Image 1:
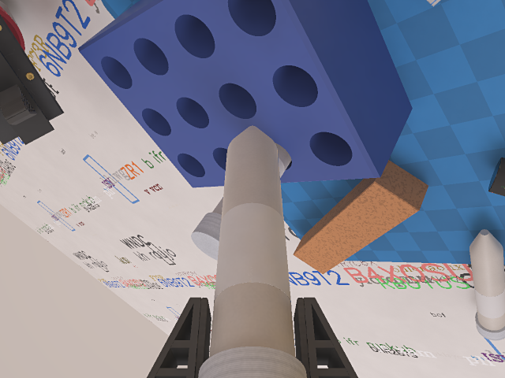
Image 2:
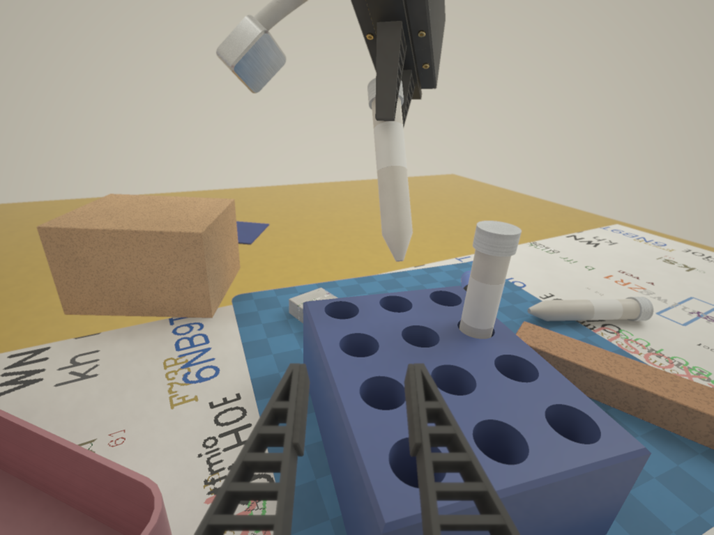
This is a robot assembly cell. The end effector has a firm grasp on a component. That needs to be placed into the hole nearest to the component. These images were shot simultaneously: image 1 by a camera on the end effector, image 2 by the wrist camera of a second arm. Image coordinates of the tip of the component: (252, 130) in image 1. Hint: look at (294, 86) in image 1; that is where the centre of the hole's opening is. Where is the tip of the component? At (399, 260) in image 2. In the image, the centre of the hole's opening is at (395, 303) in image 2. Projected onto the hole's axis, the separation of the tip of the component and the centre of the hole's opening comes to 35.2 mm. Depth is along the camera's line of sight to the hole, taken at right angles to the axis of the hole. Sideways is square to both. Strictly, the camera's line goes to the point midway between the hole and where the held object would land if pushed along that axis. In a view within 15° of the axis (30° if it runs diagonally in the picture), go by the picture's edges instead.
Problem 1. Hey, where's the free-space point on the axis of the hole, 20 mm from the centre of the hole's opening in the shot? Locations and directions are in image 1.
(276, 112)

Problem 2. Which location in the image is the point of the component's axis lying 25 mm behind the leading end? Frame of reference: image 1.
(252, 162)

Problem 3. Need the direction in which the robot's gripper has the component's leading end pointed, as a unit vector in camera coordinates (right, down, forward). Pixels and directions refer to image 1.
[0.00, -0.61, 0.79]

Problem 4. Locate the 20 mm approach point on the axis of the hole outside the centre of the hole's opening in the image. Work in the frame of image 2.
(398, 278)

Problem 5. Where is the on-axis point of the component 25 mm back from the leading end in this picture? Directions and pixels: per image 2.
(396, 224)

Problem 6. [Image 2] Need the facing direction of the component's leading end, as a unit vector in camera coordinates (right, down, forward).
[0.07, 0.99, -0.12]

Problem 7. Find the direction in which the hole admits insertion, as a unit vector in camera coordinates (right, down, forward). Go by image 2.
[-0.06, 0.91, 0.42]

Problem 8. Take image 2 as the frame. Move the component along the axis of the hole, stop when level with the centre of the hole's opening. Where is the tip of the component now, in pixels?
(394, 306)

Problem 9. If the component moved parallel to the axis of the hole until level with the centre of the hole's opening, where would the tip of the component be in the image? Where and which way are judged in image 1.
(287, 84)

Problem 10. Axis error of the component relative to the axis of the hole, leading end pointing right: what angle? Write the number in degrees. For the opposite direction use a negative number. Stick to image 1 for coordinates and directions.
-17.8

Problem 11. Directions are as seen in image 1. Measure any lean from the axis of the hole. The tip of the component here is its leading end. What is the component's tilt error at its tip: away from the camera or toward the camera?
The tip is off by 27.8° away from the camera.

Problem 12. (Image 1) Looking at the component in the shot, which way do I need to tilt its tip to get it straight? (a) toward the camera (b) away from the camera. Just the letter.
a
